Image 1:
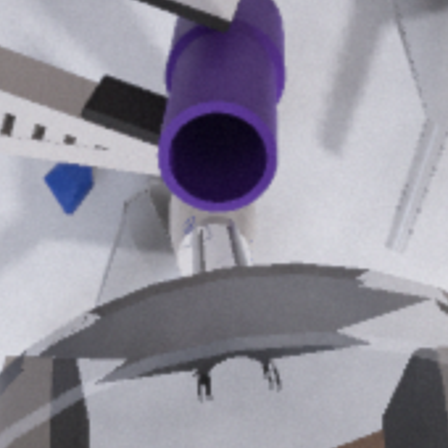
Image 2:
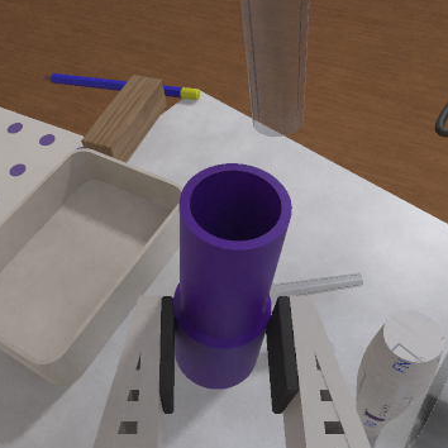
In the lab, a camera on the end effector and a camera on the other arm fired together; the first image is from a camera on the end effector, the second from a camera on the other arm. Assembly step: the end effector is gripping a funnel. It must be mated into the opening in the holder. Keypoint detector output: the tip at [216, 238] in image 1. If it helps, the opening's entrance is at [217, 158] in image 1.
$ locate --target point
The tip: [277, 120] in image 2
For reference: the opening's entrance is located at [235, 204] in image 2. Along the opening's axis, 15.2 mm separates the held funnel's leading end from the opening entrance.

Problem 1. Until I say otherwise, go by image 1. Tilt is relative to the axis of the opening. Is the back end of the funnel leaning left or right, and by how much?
Right, 5°
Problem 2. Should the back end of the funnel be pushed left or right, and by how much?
Left, 5°
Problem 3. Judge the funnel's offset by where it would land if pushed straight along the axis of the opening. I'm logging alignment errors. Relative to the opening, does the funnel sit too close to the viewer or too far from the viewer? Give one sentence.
It sits too far from the viewer.
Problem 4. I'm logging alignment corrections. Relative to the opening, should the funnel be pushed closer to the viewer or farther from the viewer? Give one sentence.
It should be pushed closer to the viewer.
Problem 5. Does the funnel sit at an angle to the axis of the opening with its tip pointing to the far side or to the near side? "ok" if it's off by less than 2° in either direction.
Far side
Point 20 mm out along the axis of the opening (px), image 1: [211, 224]
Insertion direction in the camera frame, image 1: [0.08, -0.56, 0.83]
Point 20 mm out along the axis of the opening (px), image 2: [249, 100]
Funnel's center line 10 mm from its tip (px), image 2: [276, 52]
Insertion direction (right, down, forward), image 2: [-0.01, 0.55, 0.83]
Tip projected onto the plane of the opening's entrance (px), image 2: [263, 194]
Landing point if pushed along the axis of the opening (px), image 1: [220, 188]
